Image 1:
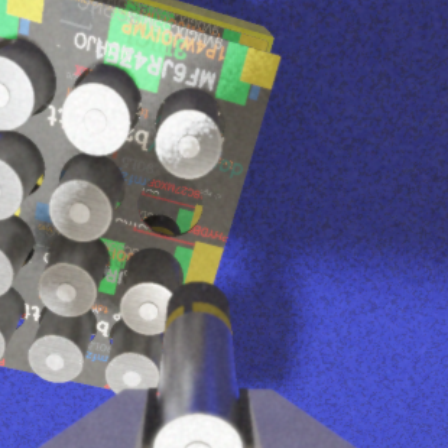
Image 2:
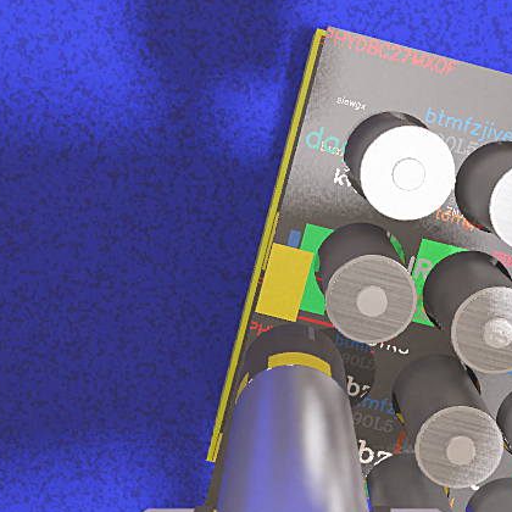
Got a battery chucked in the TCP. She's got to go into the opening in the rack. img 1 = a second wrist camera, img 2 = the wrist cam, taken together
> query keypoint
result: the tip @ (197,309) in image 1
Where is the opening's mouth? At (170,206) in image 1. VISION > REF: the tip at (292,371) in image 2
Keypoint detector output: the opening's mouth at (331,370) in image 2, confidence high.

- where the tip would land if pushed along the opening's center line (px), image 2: (292,302)
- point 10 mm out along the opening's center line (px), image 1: (169,216)
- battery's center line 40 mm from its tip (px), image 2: (292,493)

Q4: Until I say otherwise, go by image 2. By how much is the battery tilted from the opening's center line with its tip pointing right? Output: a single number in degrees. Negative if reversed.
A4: 0

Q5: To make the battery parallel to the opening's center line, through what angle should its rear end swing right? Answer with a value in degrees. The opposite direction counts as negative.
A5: 0
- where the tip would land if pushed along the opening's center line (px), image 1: (197,254)
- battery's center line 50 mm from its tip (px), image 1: (197,409)
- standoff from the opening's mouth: 41.8 mm

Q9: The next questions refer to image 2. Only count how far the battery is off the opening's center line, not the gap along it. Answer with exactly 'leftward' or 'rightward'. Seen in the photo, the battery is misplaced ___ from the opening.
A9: leftward

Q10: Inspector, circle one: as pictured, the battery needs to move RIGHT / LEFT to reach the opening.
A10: Right

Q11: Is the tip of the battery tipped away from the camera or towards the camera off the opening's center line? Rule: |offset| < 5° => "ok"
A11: ok
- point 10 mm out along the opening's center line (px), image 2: (333,387)

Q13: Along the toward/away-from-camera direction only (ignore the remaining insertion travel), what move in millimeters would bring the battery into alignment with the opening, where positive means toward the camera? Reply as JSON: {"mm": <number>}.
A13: {"mm": -17.4}

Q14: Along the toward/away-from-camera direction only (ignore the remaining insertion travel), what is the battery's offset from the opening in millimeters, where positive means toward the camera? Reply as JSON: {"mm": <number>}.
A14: {"mm": 17.4}
